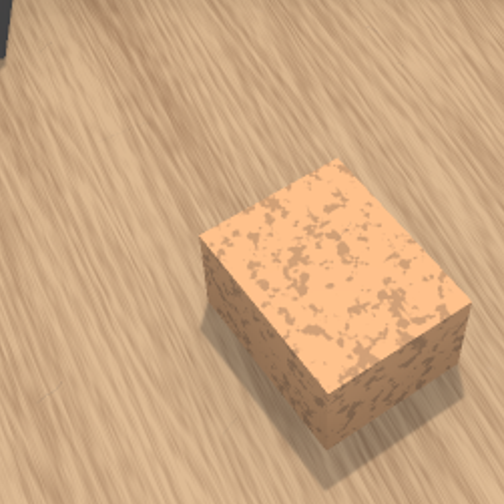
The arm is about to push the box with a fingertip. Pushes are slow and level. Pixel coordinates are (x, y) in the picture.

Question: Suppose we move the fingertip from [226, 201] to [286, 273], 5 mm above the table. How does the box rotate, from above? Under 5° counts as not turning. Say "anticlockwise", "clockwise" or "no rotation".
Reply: no rotation
